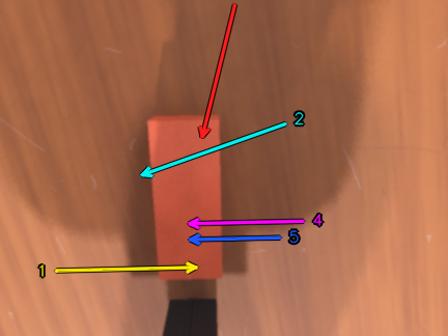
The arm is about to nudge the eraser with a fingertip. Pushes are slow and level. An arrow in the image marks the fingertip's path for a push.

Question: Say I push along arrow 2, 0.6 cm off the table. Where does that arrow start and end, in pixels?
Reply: From (285, 124) to (142, 174)

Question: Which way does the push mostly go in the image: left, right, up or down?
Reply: left

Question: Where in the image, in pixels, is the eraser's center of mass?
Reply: (188, 198)

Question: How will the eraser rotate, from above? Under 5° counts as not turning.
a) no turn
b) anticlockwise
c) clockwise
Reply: b
